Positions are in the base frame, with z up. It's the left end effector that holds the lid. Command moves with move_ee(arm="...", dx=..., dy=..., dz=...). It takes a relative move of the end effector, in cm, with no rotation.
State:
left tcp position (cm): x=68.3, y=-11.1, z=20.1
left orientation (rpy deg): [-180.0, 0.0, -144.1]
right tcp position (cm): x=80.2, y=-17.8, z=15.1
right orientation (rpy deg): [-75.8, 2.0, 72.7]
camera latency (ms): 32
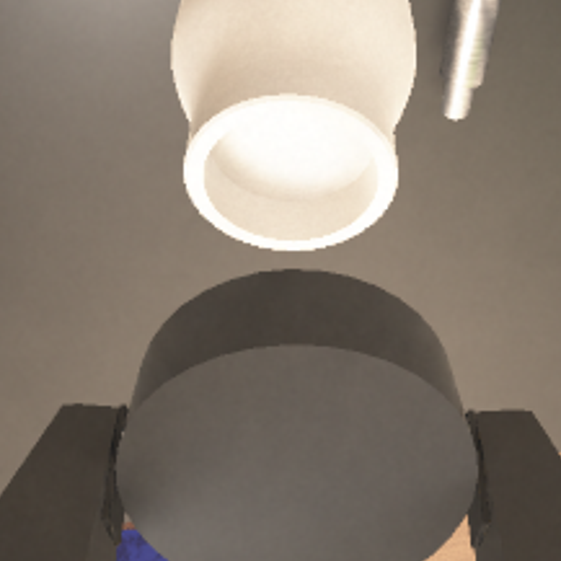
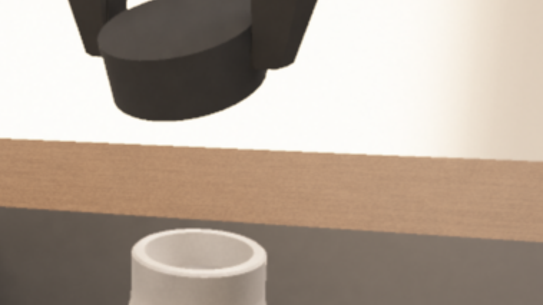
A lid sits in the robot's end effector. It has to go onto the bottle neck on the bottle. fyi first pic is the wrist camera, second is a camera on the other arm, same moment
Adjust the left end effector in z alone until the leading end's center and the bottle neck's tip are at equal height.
move_ee(arm="left", dx=0.0, dy=0.0, dz=-4.7)

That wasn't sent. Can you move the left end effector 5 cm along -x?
move_ee(arm="left", dx=-5.0, dy=0.0, dz=0.0)

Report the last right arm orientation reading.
[-75.8, 2.0, 72.7]
